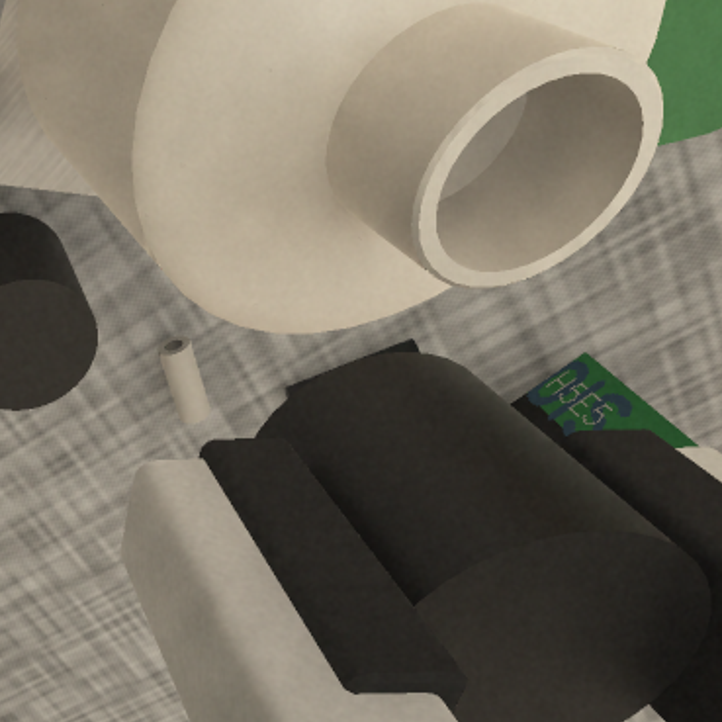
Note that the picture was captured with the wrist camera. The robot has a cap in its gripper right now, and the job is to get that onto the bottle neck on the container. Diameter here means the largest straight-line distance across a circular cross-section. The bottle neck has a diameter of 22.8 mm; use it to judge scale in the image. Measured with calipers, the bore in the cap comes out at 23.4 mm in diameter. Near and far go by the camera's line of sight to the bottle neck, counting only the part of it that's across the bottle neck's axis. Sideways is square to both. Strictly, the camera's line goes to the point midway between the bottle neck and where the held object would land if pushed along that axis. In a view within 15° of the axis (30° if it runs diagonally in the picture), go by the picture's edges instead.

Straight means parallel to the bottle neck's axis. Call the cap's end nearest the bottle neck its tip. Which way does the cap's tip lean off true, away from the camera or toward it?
Away

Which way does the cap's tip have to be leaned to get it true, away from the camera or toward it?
Toward

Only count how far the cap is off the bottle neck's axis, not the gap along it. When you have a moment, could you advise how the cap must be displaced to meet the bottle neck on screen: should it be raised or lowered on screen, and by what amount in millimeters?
Raised, 29 mm

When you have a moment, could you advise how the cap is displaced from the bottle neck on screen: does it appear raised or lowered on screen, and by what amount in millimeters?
Lowered, 29 mm
